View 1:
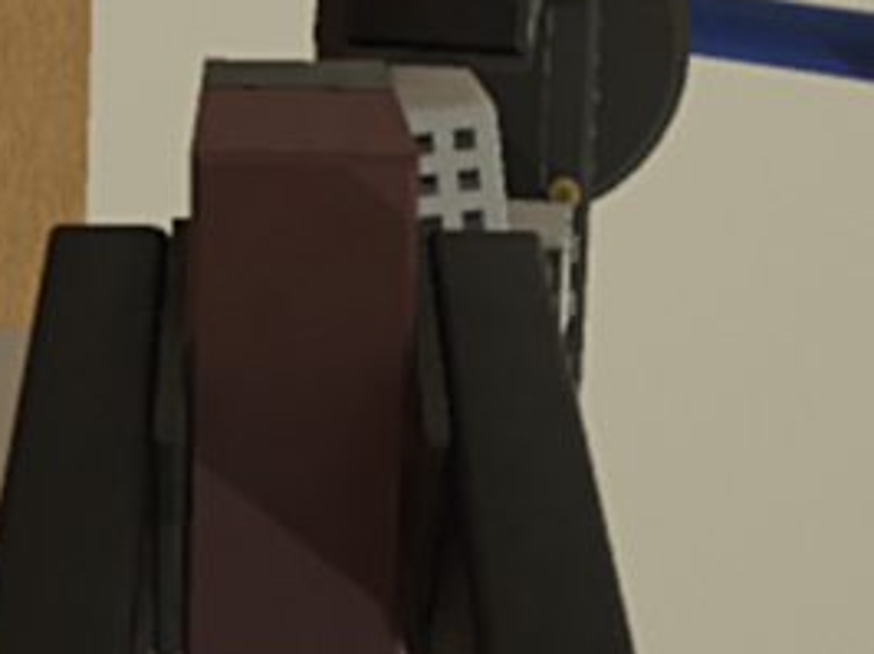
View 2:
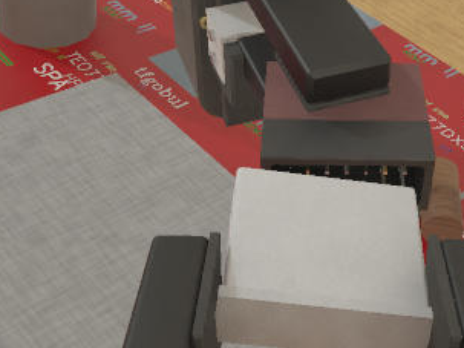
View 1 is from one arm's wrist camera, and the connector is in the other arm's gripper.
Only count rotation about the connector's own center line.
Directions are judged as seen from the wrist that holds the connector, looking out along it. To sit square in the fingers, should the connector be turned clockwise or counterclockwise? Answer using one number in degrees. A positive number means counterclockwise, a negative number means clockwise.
8

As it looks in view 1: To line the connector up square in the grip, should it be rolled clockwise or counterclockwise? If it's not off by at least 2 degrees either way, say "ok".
clockwise

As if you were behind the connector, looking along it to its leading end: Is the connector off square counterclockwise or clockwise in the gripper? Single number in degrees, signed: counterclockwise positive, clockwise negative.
-8

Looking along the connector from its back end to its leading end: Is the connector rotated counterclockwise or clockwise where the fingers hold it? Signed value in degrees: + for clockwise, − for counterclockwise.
8

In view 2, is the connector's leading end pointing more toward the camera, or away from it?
away
